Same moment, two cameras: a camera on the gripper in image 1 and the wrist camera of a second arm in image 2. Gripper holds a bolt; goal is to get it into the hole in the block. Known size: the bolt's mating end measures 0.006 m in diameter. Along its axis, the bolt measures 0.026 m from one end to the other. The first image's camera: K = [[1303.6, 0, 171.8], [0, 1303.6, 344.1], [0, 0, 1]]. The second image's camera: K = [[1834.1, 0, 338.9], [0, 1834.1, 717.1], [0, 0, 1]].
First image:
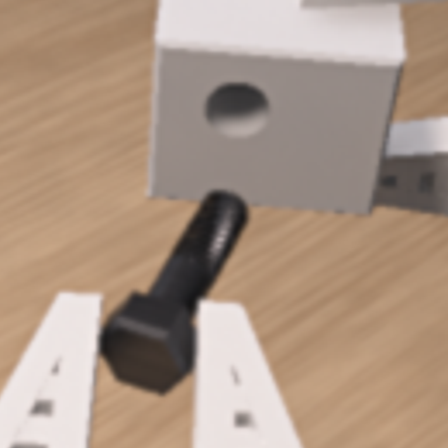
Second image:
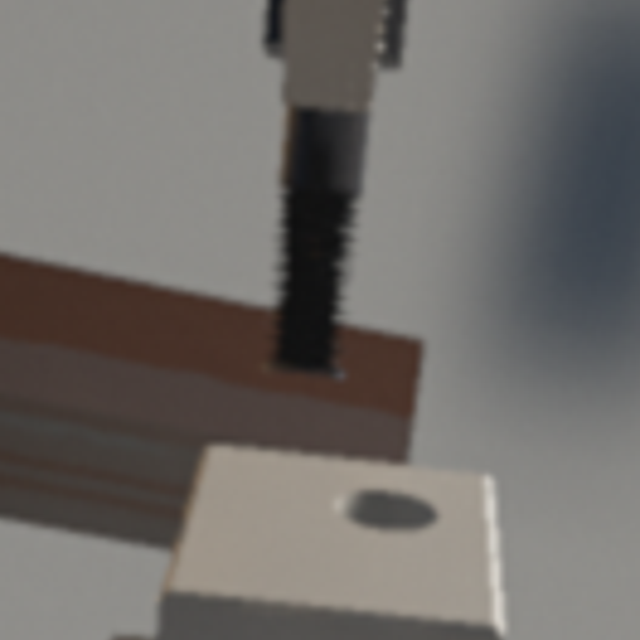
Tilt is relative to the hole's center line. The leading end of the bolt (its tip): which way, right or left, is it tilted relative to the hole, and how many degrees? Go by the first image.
Right, 18°
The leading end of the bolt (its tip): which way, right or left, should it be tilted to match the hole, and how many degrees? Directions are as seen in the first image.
Left, 18°
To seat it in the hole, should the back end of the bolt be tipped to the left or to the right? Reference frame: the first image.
right
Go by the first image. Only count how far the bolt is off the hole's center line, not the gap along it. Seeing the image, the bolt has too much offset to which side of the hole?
The left
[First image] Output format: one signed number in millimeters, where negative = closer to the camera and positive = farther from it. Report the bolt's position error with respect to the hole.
6.9
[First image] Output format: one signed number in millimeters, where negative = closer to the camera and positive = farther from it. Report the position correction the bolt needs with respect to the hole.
-6.9
